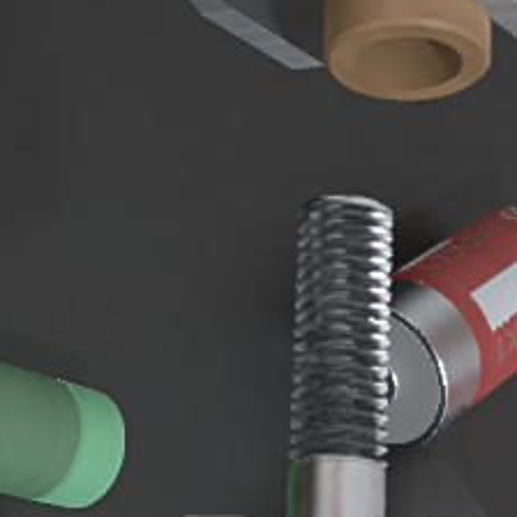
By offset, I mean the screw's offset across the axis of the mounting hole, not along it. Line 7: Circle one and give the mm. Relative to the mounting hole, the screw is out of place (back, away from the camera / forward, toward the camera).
Back, away from the camera, 2.3 mm

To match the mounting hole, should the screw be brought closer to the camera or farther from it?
Closer

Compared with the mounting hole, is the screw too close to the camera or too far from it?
Too far

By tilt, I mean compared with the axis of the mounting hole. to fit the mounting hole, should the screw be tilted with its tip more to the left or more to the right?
left

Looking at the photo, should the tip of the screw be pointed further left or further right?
It should be pointed further left.

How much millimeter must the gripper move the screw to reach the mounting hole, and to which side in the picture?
5.1 mm to the right
